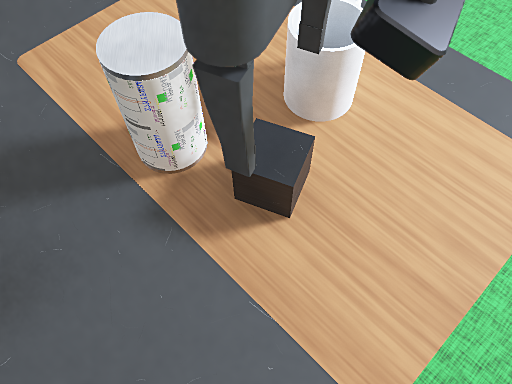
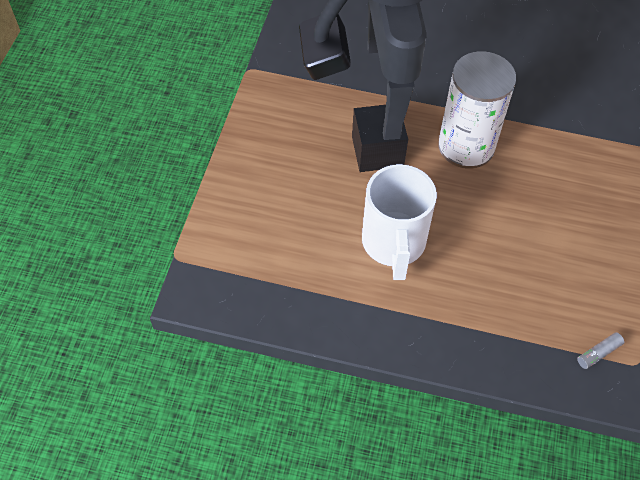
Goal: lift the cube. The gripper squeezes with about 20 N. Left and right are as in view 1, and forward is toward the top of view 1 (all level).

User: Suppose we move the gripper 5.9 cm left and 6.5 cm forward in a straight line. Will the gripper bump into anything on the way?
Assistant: Yes
